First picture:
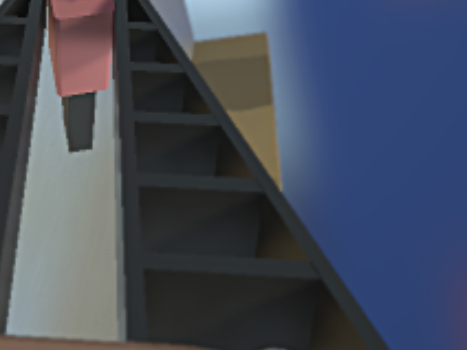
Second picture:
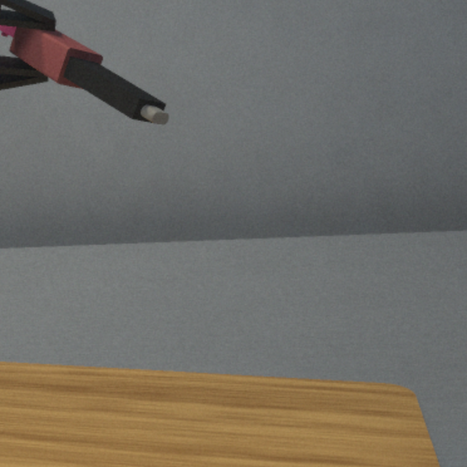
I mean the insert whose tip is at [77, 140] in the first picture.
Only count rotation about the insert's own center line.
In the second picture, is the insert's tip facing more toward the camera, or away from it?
toward
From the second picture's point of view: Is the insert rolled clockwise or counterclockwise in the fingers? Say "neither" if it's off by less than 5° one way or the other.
clockwise
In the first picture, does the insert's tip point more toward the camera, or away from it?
away
